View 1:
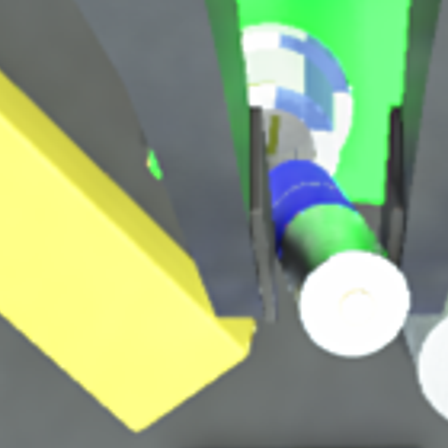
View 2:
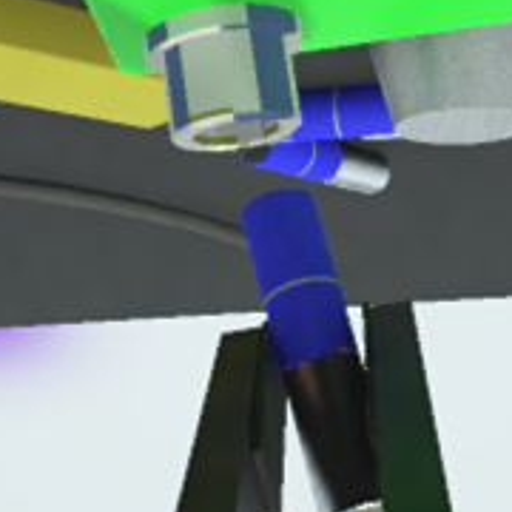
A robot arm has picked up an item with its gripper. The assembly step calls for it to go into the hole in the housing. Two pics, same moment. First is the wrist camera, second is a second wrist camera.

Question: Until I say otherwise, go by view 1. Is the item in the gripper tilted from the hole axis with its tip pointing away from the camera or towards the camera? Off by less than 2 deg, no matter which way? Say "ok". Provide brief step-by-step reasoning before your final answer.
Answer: Tip at (298, 200)
30 mm back along its center line: (334, 265)
If it were straight, that would be at (296, 337)
The difference has a component of 66.2 px towards the camera
At about 7.83 px/mm, that's 66.2 / 7.83 = 8.5 mm
Its back end leans asin(8.5 / 30) = 16° that way, so its tip points away from the camera
Final answer: Away

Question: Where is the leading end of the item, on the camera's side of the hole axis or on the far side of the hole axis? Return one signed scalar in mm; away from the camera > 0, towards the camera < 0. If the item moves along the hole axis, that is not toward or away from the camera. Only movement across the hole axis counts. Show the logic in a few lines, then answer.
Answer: View 1: tip at (298, 200), hole at (268, 152)
View 2: tip at (277, 206), hole at (236, 133)
Let g be the gap along the axis, d the offset away from view 1's camera, and s the offset to the right in view 1
s ≈ 4.0 mm
In view 1 it looks 5.7 mm out along the axis: 0.46 g + 0.89 d - 0.02 s = 5.7
In view 2 it looks 10.8 mm out along the axis: 0.97 g + 0.25 d - 0.02 s = 10.8
Solving: g = 11.0 mm, d = 0.8 mm
Final answer: 0.8

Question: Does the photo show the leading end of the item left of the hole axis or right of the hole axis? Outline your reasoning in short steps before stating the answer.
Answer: Tip at (298, 200), hole at (268, 152)
Gap along the axis ≈ 11.1 mm
Pushed straight in, it lands at (299, 158)
Its miss has a component of 30.3 px right
Scale that way ≈ 7.59 px/mm
Offset = 30.3 / 7.59 = 4.0 mm
Final answer: Right

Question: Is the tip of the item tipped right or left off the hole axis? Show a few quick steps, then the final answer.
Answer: Tip at (298, 200)
30 mm back along its center line: (334, 265)
If it were straight, that would be at (296, 337)
The difference has a component of 34.1 px right
At about 9.3 px/mm, that's 34.1 / 9.3 = 3.7 mm
Its back end leans asin(3.7 / 30) = 7° that way, so its tip points left
Final answer: Left
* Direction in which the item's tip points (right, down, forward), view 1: [-0.15, -0.41, 0.90]
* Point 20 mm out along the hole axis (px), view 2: (257, 274)
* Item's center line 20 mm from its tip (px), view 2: (313, 338)
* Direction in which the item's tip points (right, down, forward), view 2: [-0.26, -0.83, 0.50]
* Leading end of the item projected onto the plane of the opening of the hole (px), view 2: (265, 129)

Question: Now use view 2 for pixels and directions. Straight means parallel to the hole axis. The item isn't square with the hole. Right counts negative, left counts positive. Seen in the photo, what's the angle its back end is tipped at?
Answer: -6°
